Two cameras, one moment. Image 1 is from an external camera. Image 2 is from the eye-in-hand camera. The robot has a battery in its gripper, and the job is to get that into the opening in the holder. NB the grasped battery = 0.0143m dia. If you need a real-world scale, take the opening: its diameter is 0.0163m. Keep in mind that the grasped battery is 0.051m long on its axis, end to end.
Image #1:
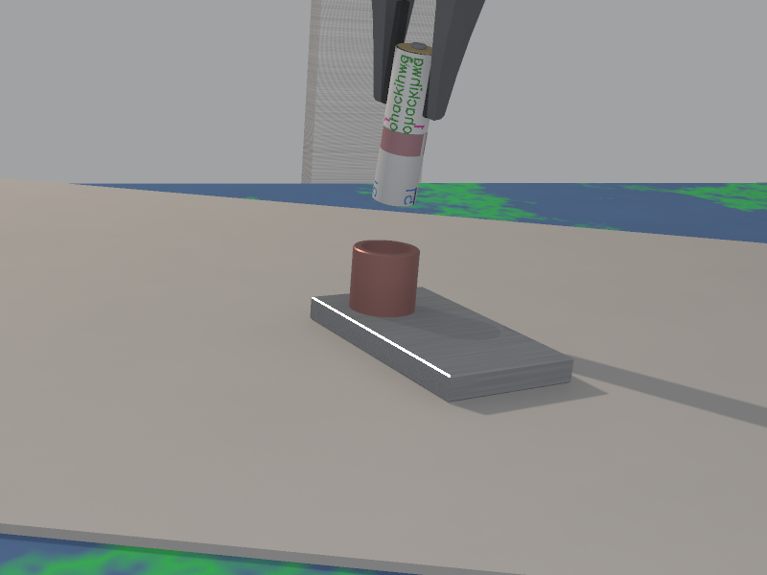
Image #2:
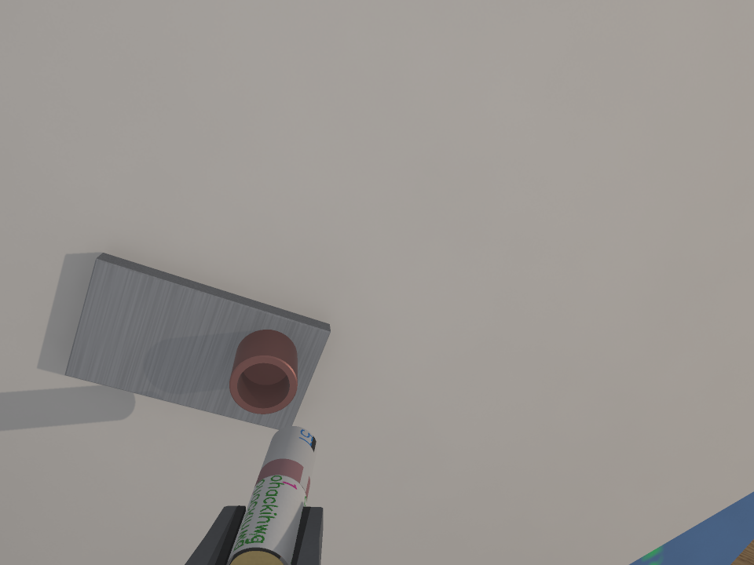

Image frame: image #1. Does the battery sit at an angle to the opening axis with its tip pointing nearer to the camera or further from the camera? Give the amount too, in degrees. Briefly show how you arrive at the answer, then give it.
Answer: If it were straight, the battery would be seen about 79° from end-on
It's seen about 71° from end-on
Its back end leans 79 - 71 = 8° nearer to the camera, so its tip points further from the camera
So: Further, 8 degrees

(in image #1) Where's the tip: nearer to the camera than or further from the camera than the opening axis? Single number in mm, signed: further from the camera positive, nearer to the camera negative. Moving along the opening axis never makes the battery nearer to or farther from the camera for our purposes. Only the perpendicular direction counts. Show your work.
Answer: Image #1: tip at (393, 199), opening at (386, 247)
Image #2: tip at (294, 446), opening at (263, 386)
Let g be the gap along the axis, d the offset away from image #1's camera, and s the offset to the right in image #1
s ≈ 1.1 mm
In image #1 it looks 15.6 mm out along the axis: 0.97 g + 0.23 d = 15.6
In image #2 it looks 11.1 mm across the axis (right is positive): 0.69 d - 0.72 s = 11.1
Solving: g = 12.0 mm, d = 17.2 mm
So: +17.2

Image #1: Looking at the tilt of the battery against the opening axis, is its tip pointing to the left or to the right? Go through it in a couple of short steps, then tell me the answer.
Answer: Tip at (393, 199)
50 mm back along its center line: (418, 48)
If it were straight, that would be at (405, 43)
The difference has a component of 12.9 px to the right
At about 3.21 px/mm, that's 12.9 / 3.21 = 4.0 mm
Its back end leans asin(4.0 / 50) = 5° that way, so its tip points to the left
So: Left

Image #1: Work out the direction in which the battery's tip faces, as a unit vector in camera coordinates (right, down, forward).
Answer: [-0.15, 0.90, 0.40]

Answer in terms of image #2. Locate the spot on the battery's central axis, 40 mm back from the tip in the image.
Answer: (267, 542)

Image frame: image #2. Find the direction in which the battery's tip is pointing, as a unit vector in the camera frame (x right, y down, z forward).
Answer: [0.01, -0.27, 0.96]

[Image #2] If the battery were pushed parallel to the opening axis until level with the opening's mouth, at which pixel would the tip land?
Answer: (294, 423)

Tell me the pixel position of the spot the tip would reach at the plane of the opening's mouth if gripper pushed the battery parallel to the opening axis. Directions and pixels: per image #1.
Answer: (390, 235)

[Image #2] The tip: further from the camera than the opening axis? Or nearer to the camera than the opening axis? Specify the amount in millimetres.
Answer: Further, 13.6 mm

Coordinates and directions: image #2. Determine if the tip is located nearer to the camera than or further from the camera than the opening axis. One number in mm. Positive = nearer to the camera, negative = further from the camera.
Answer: -13.6
